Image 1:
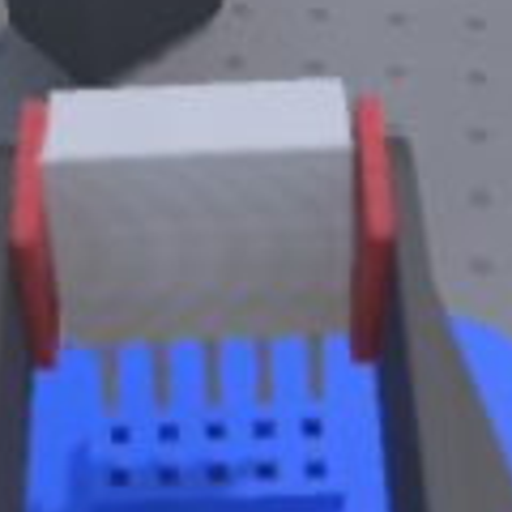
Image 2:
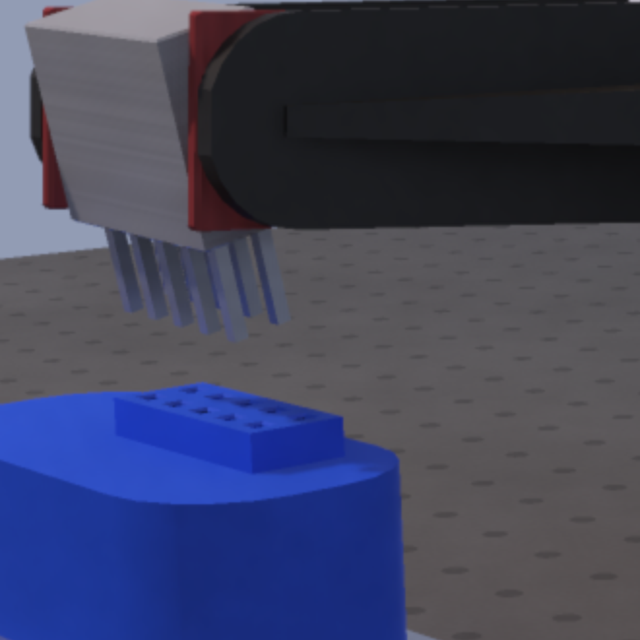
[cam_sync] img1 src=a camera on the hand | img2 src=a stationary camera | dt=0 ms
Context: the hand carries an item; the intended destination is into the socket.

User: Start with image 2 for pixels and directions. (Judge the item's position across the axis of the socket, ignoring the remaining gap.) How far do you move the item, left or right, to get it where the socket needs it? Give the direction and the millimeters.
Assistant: 2 mm right

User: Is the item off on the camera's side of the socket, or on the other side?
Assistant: the camera's side

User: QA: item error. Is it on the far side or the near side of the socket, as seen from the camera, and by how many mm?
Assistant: Near side, 1 mm

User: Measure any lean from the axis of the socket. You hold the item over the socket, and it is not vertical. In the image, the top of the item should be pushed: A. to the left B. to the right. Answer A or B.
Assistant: B

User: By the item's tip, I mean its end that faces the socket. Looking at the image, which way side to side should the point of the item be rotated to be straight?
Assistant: Left

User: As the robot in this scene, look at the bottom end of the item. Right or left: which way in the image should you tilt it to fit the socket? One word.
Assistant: left

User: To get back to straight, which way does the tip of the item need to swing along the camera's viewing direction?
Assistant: Toward the camera
